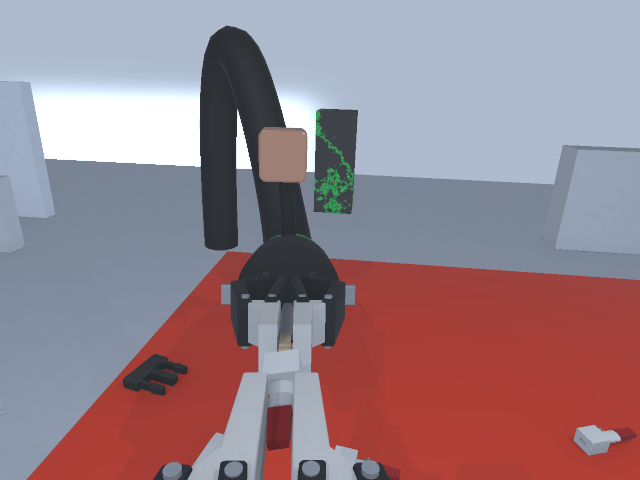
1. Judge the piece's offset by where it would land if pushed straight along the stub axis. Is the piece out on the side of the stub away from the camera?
No
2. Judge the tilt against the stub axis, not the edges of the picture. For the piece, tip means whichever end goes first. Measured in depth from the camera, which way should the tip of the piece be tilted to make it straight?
Away from the camera
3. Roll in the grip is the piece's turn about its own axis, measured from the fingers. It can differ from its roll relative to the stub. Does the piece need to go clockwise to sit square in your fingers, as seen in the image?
Yes
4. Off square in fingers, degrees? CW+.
-9°
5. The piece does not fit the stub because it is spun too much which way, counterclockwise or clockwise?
counterclockwise
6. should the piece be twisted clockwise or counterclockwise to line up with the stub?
clockwise
